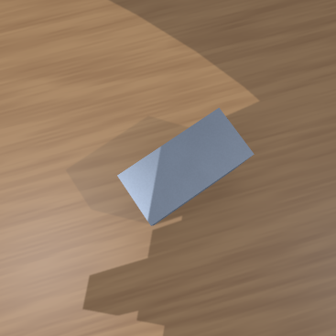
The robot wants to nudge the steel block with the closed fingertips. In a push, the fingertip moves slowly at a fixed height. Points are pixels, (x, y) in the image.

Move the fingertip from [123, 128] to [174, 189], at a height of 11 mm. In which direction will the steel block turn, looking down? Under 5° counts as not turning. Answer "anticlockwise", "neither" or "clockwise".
anticlockwise
